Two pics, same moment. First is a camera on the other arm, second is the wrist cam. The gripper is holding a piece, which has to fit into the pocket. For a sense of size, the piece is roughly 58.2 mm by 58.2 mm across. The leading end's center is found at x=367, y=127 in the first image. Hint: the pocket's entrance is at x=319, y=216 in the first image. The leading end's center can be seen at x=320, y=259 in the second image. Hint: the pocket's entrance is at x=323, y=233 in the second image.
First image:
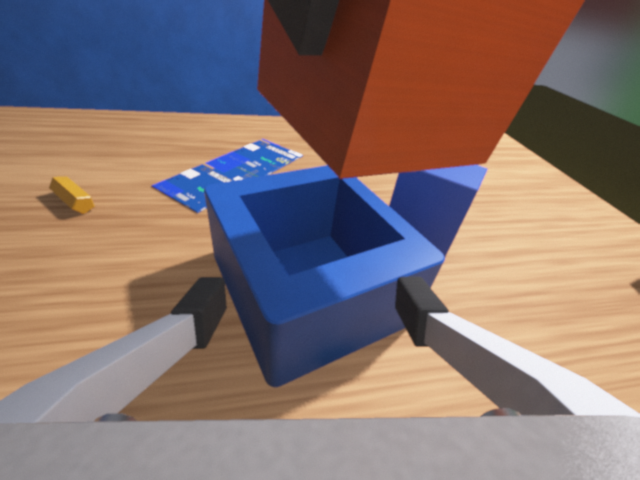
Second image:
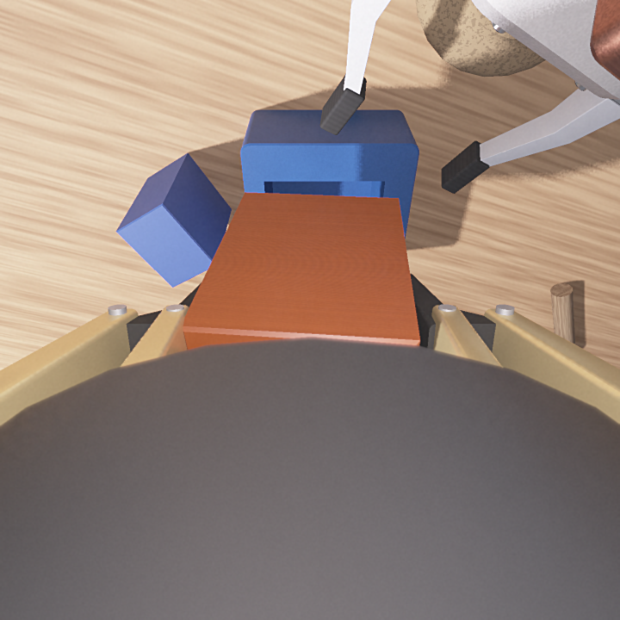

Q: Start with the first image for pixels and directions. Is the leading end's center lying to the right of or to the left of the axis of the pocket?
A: Right
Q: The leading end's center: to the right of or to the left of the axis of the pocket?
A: Right
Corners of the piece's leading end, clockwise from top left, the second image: x=248, y=193, x=395, y=199, x=380, y=315, x=258, y=308
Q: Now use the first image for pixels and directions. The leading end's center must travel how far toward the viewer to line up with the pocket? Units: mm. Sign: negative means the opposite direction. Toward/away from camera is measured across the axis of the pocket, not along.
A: -14
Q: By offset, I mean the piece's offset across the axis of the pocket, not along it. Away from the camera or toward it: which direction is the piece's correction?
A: Away from the camera.
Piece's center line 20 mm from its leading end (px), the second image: x=316, y=287
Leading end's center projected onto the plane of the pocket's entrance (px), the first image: x=344, y=239
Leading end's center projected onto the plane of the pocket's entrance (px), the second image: x=318, y=200
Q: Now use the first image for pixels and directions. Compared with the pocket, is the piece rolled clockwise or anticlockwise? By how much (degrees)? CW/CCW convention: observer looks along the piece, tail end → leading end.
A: 0°
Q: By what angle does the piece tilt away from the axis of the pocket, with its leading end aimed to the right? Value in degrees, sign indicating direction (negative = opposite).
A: -6
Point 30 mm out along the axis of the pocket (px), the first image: x=326, y=158
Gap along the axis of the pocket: 50 mm
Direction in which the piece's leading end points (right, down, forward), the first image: [-0.21, 0.74, 0.64]
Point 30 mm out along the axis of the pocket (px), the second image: x=324, y=266
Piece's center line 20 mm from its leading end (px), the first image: x=386, y=64
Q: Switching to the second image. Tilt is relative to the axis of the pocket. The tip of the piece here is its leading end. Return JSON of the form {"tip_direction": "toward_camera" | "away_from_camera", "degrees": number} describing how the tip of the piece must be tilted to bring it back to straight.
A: {"tip_direction": "toward_camera", "degrees": 4}
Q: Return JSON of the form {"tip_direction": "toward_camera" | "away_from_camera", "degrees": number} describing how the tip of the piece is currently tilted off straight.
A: {"tip_direction": "away_from_camera", "degrees": 4}
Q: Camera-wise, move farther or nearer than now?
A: Farther
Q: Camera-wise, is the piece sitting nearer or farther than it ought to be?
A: nearer
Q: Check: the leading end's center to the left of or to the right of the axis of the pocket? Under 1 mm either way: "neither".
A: Left
